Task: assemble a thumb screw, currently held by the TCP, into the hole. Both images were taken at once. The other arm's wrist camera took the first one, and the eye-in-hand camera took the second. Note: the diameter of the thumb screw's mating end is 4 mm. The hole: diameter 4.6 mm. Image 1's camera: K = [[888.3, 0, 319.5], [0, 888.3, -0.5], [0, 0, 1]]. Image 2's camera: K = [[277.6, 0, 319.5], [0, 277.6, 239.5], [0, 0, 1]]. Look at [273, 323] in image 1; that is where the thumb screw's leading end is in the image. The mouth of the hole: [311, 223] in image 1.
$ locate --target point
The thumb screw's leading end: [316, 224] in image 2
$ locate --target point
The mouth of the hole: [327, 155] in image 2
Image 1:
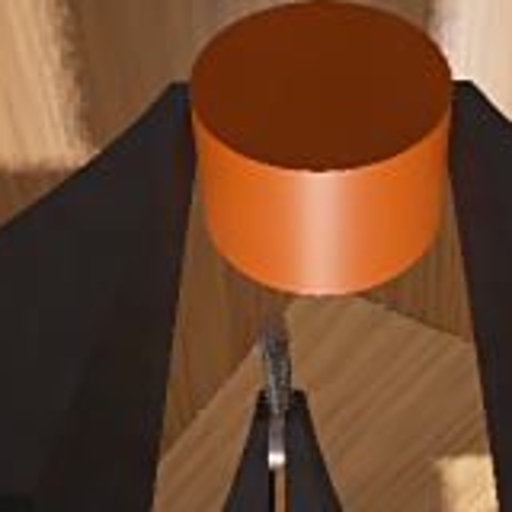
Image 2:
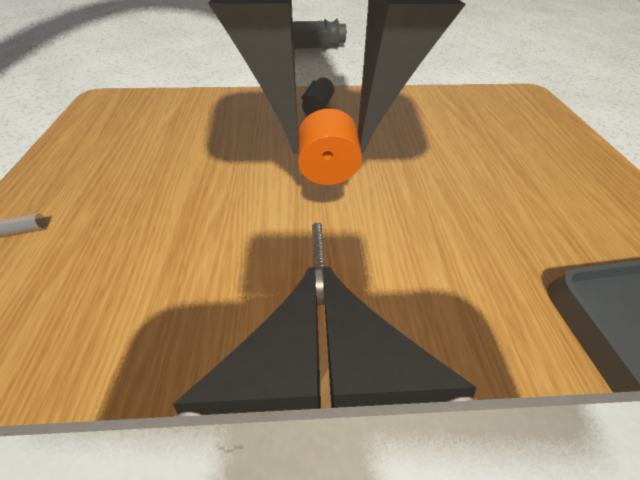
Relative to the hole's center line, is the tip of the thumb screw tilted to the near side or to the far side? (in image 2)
Near side
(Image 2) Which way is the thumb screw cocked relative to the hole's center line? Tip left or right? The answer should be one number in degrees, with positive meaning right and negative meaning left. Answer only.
0
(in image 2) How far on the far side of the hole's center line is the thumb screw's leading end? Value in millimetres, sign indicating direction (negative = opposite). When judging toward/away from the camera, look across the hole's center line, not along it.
+7
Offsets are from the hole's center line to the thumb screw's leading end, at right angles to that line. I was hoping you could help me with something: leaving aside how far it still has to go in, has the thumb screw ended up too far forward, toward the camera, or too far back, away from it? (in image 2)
back
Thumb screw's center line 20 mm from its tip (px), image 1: [279, 400]
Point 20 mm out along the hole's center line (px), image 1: [314, 333]
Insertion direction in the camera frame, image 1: [-0.01, -0.82, -0.57]
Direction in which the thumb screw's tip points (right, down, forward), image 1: [-0.01, -0.79, -0.61]
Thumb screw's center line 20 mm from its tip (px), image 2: [319, 273]
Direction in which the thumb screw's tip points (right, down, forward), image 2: [-0.05, -0.87, 0.49]
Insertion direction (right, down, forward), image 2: [-0.05, -0.85, 0.53]
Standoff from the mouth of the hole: 29 mm
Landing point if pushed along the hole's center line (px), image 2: [314, 169]
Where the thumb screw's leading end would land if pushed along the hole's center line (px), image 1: [263, 171]
